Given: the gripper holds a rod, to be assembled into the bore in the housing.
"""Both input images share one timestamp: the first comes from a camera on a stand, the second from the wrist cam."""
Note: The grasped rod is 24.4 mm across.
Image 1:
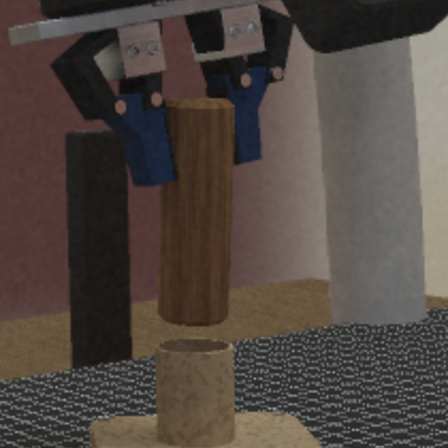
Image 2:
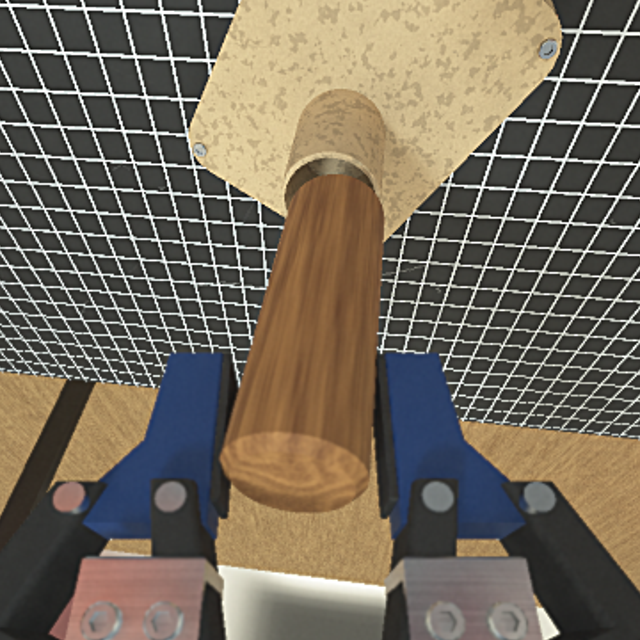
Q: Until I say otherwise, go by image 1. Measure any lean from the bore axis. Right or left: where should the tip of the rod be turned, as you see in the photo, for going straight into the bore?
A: right
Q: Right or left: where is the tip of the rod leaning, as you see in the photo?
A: left
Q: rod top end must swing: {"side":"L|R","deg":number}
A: {"side":"L","deg":3}
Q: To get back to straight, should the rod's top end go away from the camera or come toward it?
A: Away
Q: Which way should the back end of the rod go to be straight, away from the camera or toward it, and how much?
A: Away from the camera, 3 degrees.
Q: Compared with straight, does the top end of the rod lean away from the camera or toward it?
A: toward
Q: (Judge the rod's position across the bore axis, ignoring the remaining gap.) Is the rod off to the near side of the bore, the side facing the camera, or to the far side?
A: near
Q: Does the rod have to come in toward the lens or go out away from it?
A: out
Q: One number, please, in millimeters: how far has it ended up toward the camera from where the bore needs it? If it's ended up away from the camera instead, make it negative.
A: +4 mm
